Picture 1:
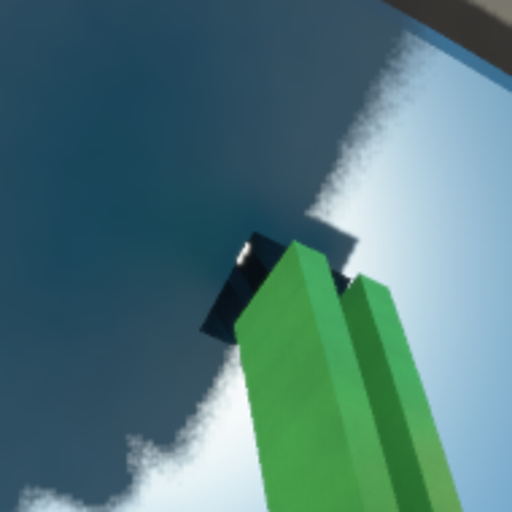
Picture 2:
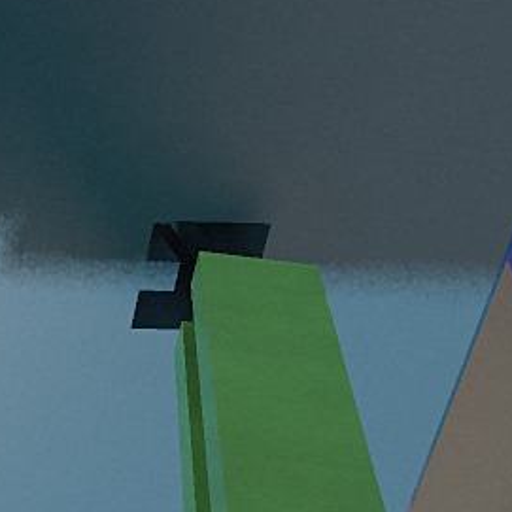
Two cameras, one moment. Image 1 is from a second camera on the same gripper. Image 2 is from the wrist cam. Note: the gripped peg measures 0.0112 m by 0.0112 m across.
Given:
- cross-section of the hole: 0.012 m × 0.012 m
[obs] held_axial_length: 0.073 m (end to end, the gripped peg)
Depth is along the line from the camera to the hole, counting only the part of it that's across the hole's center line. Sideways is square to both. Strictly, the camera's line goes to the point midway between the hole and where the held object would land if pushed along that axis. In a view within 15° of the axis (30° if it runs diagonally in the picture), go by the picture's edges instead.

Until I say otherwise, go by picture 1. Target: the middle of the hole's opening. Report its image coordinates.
(275, 304)

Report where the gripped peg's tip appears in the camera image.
(311, 306)

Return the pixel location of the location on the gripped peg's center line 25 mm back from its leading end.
(355, 475)

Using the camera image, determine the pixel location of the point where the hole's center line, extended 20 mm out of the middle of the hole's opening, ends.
(330, 386)

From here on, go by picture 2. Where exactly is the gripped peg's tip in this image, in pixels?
(243, 310)

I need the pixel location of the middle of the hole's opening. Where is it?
(199, 277)

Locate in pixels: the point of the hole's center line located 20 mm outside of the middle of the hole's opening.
(263, 369)

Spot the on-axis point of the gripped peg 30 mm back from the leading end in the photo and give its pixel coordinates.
(268, 468)

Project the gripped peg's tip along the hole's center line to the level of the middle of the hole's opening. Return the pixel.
(224, 284)

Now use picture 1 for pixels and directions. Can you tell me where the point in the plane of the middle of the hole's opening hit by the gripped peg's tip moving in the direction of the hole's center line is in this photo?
(295, 283)

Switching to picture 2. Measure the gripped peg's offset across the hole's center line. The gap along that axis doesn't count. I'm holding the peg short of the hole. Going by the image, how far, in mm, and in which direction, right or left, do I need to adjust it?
2 mm, left

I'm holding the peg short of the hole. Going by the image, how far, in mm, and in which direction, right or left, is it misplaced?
2 mm, right

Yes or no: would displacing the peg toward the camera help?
Yes

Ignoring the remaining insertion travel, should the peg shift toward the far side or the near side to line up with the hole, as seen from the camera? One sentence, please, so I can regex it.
It should shift toward the near side.

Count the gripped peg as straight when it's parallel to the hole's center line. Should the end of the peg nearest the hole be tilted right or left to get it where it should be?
left

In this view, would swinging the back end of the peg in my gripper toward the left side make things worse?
Yes

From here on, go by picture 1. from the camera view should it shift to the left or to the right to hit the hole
to the left

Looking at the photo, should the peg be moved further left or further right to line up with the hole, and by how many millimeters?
Further left, 2 mm
